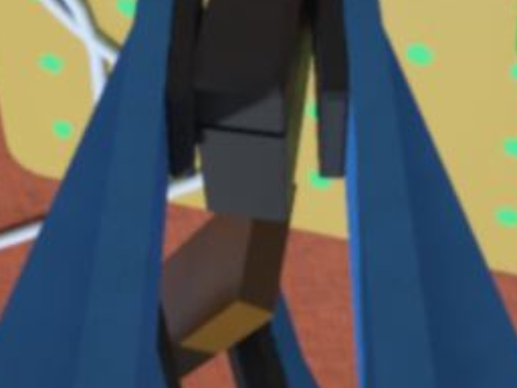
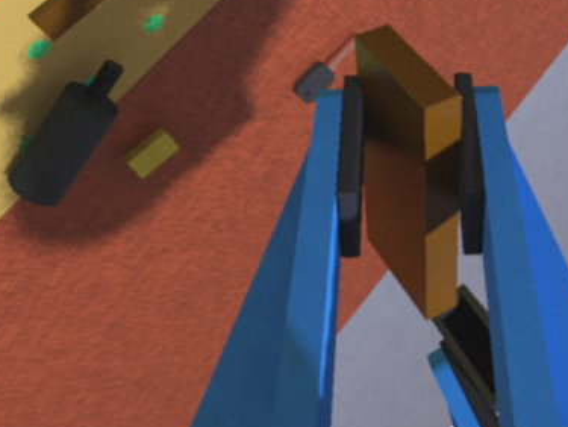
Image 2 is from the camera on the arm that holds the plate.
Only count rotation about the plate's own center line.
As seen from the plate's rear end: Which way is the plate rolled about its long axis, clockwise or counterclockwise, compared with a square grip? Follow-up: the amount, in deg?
counterclockwise, 30°

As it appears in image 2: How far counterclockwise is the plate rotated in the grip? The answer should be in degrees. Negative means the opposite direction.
+30

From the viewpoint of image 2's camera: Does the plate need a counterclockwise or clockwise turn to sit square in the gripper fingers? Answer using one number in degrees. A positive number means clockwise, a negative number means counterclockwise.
+30

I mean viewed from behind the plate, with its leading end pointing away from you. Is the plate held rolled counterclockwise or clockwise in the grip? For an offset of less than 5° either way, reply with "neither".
counterclockwise
